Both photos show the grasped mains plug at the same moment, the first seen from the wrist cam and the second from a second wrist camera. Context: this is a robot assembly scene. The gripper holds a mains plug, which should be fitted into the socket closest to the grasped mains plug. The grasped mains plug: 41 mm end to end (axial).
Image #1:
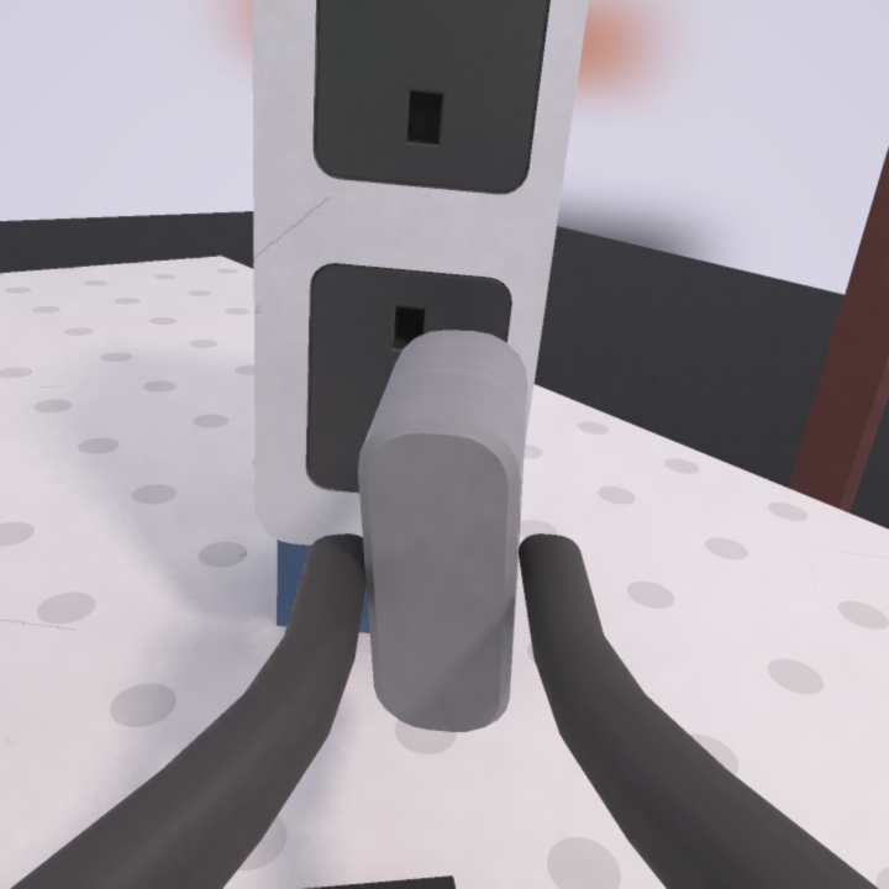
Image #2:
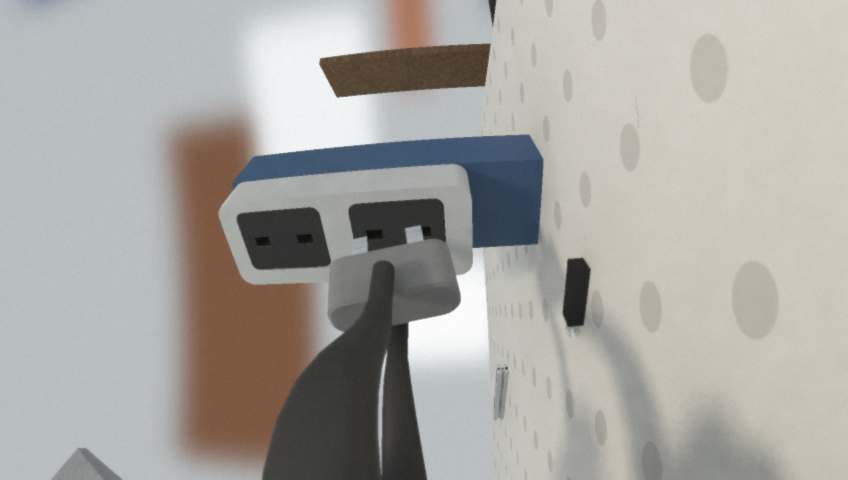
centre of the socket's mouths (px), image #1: (404, 390)
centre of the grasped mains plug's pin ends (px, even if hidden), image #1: (471, 422)
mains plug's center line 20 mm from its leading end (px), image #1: (458, 495)
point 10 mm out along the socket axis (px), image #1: (400, 411)
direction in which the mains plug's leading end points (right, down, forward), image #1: [0.12, -0.51, 0.85]
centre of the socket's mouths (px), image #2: (398, 233)
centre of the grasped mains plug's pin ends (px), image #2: (386, 235)
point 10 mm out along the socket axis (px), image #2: (397, 246)
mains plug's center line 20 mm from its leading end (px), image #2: (390, 269)
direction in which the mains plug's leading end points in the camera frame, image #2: [-0.13, -0.63, 0.77]
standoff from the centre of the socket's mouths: 18.1 mm
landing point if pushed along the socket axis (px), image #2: (390, 212)
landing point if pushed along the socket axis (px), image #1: (469, 382)
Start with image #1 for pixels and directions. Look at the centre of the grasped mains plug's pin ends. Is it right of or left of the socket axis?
right
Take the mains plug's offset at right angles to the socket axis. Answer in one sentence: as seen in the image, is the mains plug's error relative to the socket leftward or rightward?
Its error is rightward.
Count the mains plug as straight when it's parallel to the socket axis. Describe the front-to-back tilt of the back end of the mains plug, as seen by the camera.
Leaning away from the camera
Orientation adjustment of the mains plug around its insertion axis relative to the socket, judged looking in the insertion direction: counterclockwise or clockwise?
clockwise
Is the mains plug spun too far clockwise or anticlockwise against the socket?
anticlockwise
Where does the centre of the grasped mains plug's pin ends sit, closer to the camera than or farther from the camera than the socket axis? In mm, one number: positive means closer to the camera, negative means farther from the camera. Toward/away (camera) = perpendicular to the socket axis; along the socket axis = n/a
2.1
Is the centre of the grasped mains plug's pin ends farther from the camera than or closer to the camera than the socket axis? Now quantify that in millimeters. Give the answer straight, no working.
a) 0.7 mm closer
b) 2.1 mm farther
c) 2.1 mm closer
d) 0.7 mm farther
c
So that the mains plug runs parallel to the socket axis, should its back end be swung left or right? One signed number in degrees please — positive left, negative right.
-5.8
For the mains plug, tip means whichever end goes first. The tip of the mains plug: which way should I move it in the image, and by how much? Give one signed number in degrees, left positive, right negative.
5.8°
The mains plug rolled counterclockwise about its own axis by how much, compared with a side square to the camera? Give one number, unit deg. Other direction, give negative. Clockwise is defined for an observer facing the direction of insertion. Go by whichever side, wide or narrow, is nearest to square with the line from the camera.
8.5
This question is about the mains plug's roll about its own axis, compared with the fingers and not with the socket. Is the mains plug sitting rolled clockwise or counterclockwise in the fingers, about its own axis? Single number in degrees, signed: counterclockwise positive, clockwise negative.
0.4
